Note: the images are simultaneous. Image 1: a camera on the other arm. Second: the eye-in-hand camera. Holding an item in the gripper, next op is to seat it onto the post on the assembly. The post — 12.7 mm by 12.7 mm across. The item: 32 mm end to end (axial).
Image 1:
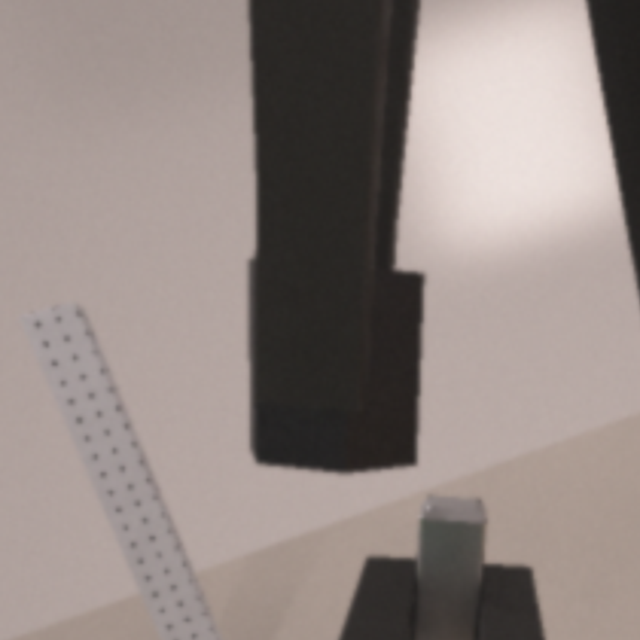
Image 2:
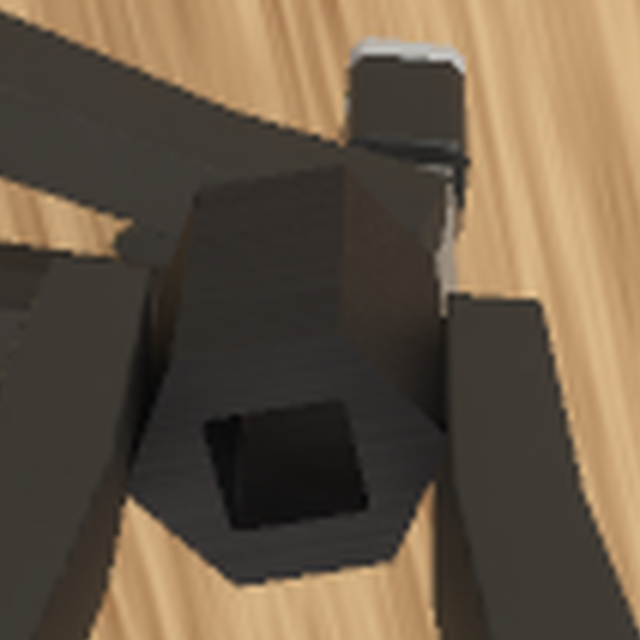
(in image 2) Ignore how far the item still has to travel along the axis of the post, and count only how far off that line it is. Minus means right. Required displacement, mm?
-12 mm

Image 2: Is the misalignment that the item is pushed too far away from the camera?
No

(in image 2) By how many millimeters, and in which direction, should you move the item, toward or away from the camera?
22 mm away from the camera

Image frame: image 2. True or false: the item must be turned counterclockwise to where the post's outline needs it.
False

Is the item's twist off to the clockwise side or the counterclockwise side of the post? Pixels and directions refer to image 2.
counterclockwise
